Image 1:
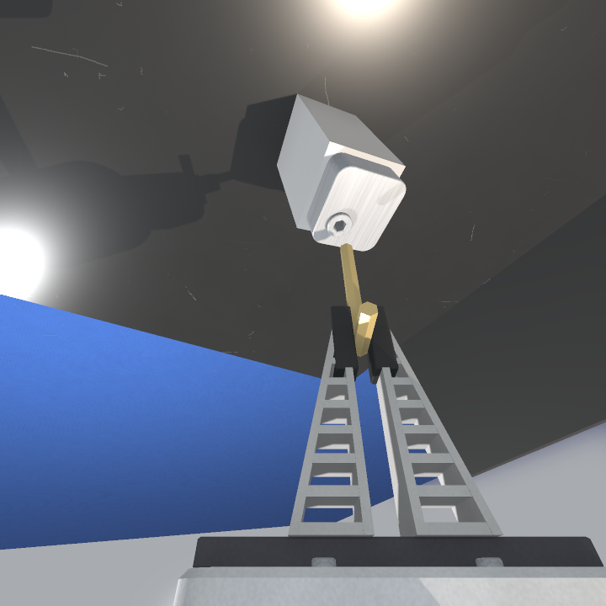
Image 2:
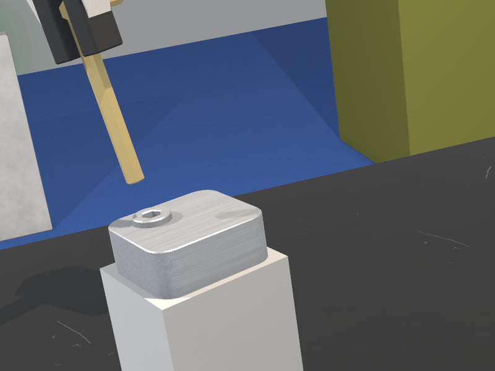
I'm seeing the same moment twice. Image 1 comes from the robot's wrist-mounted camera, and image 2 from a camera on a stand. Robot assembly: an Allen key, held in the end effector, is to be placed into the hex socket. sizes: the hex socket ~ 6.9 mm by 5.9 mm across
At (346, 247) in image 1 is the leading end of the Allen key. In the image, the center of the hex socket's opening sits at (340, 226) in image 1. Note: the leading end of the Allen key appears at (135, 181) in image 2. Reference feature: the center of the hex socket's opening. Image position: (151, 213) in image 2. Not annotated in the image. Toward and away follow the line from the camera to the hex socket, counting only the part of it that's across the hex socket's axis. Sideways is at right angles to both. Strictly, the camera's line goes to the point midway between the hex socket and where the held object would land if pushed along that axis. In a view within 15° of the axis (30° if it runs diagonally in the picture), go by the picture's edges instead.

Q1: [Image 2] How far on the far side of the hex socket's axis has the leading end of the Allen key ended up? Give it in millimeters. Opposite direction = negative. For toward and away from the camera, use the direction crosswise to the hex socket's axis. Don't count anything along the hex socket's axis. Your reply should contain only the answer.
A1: -2.6
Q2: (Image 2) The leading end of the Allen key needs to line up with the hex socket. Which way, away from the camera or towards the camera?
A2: Away
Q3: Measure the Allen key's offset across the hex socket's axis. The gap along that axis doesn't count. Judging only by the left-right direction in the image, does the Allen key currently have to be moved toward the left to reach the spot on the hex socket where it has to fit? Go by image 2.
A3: No
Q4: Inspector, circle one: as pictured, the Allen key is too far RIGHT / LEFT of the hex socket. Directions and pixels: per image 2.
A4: Left
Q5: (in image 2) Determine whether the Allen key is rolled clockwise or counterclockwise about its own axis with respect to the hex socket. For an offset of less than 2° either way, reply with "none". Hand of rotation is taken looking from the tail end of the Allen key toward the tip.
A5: Counterclockwise
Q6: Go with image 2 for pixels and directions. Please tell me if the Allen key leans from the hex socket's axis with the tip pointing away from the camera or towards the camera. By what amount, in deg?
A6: Towards, 6.9°
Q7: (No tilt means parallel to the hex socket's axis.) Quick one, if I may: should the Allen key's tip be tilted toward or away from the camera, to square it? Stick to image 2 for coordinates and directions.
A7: Away
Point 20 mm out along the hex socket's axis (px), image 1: (351, 249)
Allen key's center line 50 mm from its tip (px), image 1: (357, 327)
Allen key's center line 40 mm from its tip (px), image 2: (93, 64)
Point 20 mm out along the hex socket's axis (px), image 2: (140, 157)
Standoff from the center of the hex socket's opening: 13.0 mm
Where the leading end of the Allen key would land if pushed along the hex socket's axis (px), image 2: (143, 218)
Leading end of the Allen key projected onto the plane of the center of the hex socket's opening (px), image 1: (339, 233)
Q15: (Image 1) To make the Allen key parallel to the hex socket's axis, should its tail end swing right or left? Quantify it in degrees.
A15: Right, 10.4°
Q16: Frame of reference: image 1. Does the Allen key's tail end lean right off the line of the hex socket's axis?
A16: No
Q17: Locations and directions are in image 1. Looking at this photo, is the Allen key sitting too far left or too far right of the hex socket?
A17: It's sitting too far left.
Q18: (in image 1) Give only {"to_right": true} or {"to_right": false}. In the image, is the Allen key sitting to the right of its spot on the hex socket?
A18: {"to_right": false}
